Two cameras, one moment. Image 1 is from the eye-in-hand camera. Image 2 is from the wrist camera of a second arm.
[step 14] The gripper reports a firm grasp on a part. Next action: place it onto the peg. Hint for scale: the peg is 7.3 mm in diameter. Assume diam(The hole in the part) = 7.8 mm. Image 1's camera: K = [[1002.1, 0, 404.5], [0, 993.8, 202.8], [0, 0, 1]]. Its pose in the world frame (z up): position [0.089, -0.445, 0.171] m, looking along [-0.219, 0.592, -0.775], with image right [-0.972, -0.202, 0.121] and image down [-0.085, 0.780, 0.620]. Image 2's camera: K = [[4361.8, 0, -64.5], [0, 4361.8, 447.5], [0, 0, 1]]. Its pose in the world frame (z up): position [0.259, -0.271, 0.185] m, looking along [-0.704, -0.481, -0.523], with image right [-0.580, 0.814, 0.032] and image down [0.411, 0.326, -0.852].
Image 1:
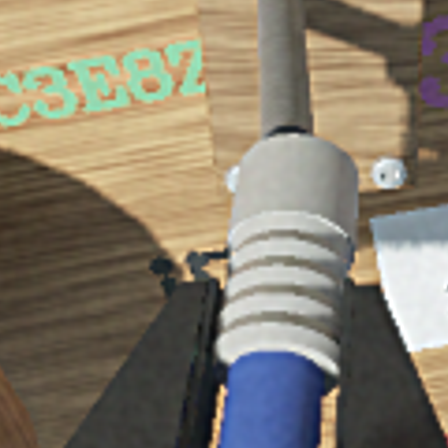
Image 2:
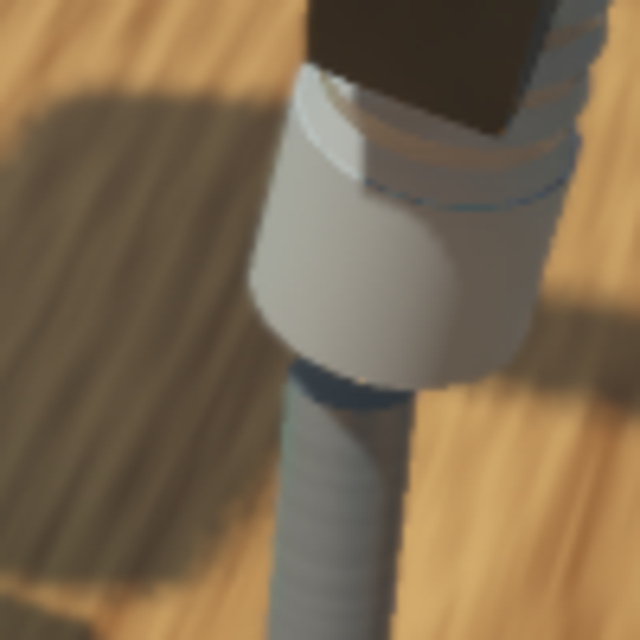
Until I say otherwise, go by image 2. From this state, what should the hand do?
Swing the part's back end 8 degrees left and 10 degrees to the far side, pivoting on its leading end. Move the part 1 mm left and 1 mm to the near side. Then slide it straight on.
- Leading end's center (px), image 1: (299, 174)
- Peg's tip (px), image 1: (287, 147)
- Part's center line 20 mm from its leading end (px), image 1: (285, 301)
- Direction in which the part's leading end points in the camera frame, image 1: [0.01, -0.75, 0.66]
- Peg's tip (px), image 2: (353, 377)
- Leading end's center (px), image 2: (387, 300)
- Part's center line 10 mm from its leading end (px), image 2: (426, 158)
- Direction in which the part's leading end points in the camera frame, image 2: [-0.14, 0.73, 0.67]
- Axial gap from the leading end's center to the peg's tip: 5 mm
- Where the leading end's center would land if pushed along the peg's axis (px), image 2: (380, 371)
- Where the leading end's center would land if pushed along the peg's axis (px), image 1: (298, 154)
